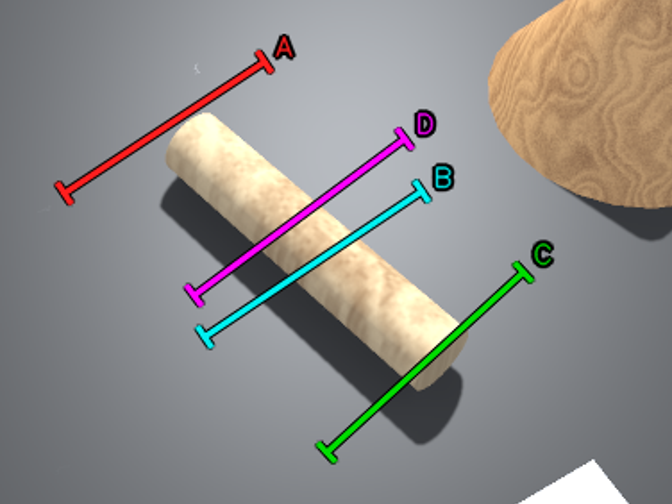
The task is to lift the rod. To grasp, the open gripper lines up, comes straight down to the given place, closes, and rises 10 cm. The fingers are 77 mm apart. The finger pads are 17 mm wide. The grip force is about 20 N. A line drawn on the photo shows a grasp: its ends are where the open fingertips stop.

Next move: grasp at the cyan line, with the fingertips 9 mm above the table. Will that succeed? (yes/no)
yes
